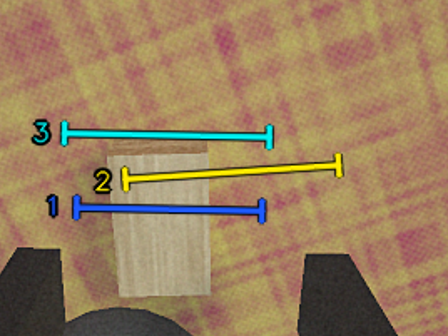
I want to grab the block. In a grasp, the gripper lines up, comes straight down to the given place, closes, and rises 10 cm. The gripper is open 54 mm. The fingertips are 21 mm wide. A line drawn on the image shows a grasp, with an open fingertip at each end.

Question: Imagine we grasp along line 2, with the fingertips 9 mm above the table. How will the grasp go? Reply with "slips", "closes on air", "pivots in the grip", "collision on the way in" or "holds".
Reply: collision on the way in
